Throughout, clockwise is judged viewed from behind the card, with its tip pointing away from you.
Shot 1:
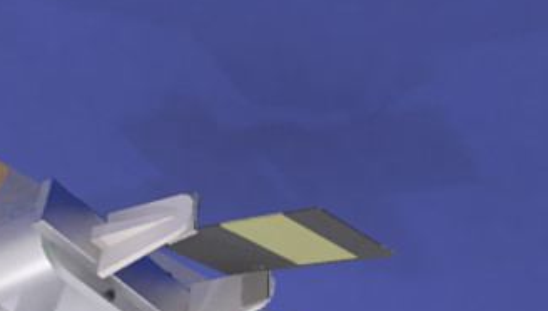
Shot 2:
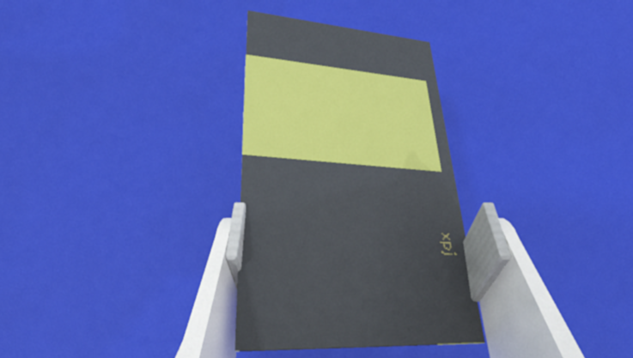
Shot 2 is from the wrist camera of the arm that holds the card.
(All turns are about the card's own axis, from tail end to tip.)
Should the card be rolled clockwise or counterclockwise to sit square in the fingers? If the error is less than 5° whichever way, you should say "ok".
counterclockwise
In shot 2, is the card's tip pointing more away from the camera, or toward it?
away
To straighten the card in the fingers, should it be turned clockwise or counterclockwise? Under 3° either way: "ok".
counterclockwise
